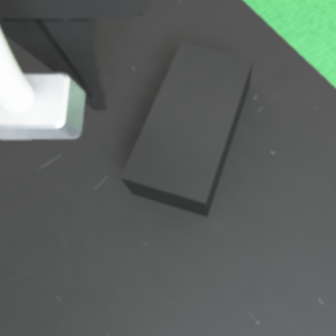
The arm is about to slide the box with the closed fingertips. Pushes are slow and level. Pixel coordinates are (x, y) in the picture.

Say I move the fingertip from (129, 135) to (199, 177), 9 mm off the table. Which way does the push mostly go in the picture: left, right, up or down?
right

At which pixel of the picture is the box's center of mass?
(193, 125)

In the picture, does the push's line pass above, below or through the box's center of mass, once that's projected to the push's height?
Below it

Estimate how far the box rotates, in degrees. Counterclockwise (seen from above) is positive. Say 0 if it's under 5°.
41
